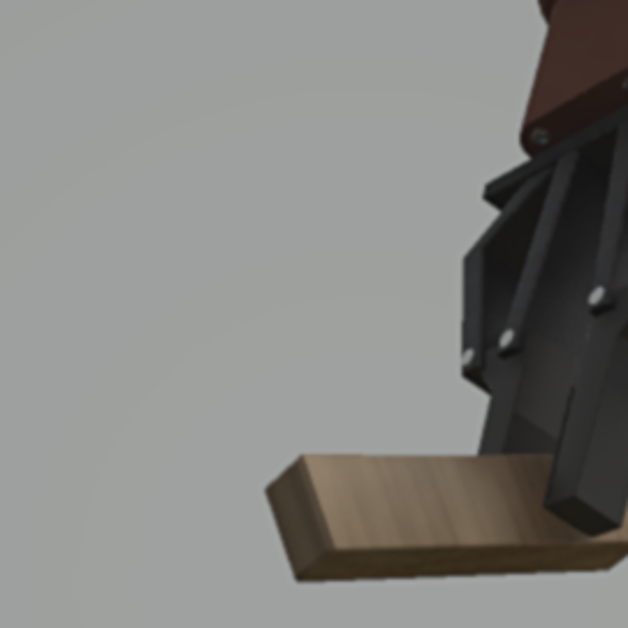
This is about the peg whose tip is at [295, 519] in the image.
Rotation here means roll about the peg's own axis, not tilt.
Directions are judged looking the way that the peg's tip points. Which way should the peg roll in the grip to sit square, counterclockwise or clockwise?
Counterclockwise
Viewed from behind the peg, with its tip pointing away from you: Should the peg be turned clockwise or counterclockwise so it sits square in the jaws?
Counterclockwise
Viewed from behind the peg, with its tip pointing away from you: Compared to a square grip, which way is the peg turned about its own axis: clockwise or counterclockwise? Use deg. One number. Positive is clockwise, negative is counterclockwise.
14
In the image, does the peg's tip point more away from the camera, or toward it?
Toward
